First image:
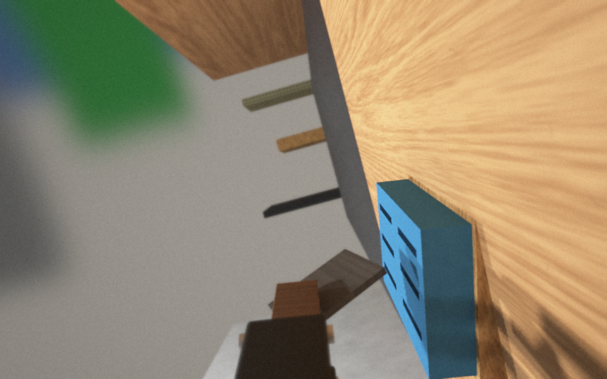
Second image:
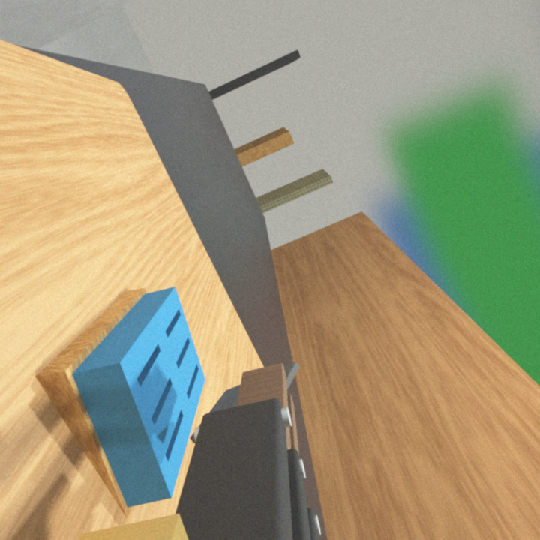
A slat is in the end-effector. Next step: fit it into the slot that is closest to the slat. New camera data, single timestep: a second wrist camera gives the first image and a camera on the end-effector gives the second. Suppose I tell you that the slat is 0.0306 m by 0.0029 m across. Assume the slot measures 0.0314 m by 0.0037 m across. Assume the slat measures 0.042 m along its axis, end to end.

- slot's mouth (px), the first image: (406, 241)
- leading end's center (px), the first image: (364, 259)
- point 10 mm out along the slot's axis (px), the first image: (382, 243)
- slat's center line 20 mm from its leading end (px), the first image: (327, 287)
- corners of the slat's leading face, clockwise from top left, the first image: (345, 248), (384, 267), (387, 273), (348, 253)
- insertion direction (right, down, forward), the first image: [0.99, -0.11, -0.03]
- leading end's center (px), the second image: (210, 415)
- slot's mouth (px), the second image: (175, 433)
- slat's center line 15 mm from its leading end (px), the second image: (234, 406)
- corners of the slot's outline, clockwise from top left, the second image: (181, 409), (183, 415), (168, 462), (165, 454)
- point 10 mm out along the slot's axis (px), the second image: (196, 428)
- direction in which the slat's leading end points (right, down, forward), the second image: [-0.74, 0.43, 0.52]
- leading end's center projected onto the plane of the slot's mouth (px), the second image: (170, 424)
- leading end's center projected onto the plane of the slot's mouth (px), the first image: (407, 255)

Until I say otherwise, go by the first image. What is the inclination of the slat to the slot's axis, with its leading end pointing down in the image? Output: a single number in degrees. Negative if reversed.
-28

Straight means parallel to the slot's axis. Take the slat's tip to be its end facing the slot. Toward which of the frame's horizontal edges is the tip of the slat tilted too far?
Toward the top edge

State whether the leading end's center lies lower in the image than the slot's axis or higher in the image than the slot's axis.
lower

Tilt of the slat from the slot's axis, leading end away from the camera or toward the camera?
away

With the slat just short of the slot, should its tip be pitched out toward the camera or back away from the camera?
Out toward the camera

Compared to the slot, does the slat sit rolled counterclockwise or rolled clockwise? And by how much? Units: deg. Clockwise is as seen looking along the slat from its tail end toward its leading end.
clockwise, 2°

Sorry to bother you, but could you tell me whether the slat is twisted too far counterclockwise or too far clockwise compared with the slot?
Clockwise

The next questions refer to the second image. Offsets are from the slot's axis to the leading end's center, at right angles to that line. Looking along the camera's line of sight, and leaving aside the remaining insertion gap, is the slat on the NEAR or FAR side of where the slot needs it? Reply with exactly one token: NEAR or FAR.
NEAR

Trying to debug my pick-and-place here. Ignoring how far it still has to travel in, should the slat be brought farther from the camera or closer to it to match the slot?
Farther
